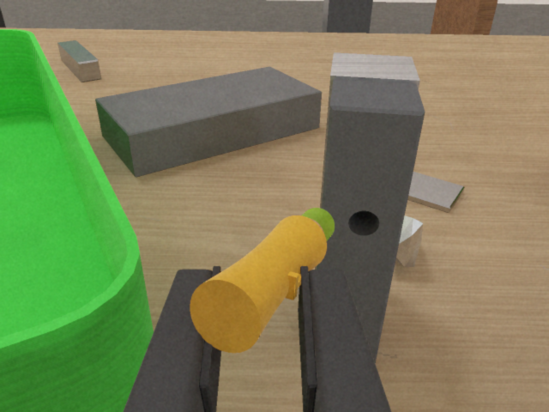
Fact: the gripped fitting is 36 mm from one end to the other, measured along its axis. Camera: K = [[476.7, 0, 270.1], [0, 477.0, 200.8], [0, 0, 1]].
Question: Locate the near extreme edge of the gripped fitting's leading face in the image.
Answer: [319, 207]

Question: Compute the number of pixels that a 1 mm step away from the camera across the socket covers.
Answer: 3.4

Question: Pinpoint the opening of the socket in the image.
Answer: [363, 223]

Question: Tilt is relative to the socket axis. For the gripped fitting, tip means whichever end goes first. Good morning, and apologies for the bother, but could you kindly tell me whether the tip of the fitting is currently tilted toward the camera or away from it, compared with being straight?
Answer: Away

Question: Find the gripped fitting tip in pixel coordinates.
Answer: [318, 224]

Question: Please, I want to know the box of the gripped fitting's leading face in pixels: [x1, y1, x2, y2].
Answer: [301, 207, 335, 240]

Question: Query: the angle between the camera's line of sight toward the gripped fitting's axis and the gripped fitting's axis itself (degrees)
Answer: 25

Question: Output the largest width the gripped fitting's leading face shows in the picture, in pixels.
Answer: 35

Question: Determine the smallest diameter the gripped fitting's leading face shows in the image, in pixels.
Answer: 31

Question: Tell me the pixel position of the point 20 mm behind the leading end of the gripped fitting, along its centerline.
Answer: [276, 265]

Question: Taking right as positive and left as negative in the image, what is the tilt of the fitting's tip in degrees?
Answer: 14°

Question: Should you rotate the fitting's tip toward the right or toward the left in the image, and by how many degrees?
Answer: Toward the left, 14°

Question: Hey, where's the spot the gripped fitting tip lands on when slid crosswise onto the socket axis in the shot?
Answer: [365, 292]

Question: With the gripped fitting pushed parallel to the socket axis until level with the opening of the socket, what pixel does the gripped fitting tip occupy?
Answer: [325, 162]

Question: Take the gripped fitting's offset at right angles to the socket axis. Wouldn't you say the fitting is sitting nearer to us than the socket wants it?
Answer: Yes

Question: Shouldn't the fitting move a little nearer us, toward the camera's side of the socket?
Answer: No

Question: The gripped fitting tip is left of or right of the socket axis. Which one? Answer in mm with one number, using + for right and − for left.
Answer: -9

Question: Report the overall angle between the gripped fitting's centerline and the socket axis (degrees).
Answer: 21
